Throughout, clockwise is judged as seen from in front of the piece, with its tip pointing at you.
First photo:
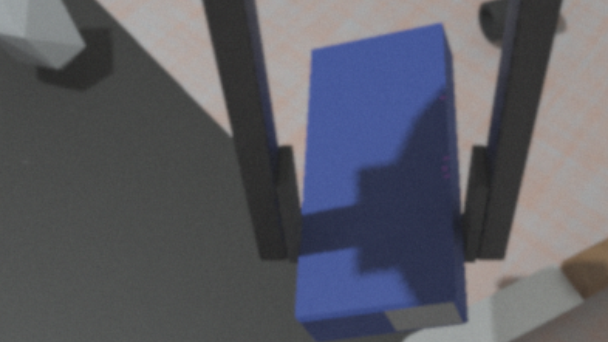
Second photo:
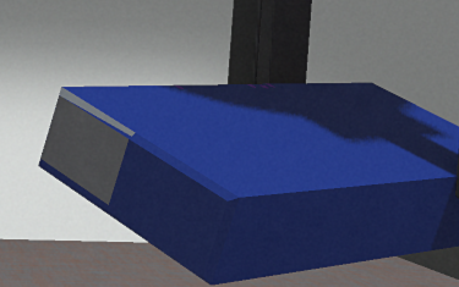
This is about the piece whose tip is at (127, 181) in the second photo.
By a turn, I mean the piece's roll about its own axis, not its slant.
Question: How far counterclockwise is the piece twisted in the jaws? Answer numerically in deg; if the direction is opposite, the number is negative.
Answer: -16
